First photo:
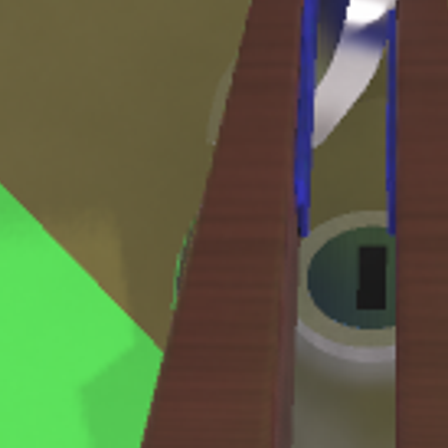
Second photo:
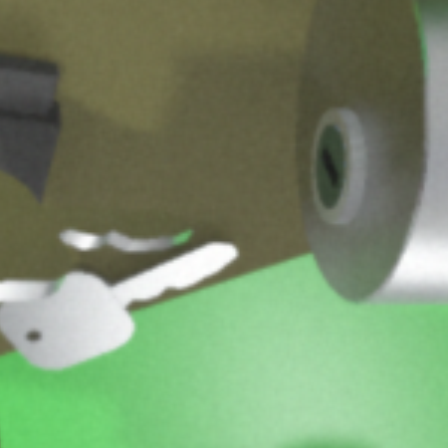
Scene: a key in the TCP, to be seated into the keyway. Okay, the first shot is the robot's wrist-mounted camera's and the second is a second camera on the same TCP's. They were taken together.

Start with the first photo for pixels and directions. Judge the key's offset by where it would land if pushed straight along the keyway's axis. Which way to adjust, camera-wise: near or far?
Near.
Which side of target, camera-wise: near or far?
Far.
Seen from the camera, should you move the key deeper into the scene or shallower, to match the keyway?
Shallower
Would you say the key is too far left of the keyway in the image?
Yes
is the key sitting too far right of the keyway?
no
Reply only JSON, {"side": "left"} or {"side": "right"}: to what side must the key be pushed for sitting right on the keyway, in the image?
{"side": "right"}
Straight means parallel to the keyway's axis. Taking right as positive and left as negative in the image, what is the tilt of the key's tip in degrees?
-16°
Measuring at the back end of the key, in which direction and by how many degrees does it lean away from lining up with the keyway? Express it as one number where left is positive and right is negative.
-16°
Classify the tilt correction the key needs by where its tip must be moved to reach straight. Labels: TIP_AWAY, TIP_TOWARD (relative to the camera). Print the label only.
TIP_TOWARD
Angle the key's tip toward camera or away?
toward
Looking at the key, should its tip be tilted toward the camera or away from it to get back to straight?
toward
